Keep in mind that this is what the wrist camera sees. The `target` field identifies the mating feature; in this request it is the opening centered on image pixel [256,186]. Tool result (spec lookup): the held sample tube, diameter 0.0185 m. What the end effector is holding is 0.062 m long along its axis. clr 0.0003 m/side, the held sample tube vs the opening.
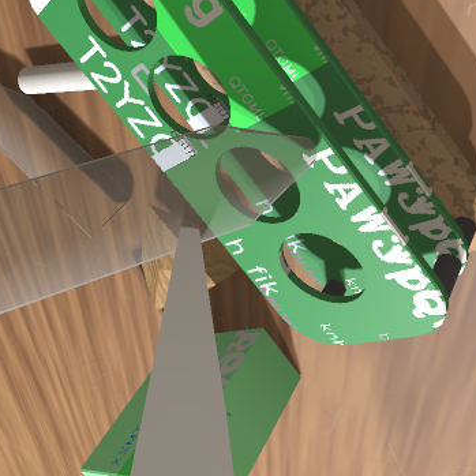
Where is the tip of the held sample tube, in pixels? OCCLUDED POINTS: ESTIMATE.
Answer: [309, 150]
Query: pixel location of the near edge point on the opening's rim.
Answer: [276, 158]
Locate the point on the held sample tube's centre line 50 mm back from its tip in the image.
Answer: [45, 235]
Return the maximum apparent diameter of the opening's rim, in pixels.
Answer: 95 px
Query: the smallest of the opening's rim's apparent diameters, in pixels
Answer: 64 px
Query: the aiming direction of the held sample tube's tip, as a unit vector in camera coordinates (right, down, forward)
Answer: [0.91, -0.28, 0.31]
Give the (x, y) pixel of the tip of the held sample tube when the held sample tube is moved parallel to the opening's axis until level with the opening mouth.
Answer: [312, 145]
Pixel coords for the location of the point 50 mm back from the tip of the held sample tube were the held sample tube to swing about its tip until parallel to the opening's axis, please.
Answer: [161, 352]
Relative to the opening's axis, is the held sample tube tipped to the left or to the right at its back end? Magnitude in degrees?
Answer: left, 30 deg
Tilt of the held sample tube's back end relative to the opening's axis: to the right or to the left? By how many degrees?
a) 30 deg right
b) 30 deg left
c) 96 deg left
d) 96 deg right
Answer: b
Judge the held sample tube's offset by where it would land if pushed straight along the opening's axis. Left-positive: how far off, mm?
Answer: -3.9 mm
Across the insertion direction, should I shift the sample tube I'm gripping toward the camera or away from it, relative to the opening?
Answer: I should shift it away from the camera.
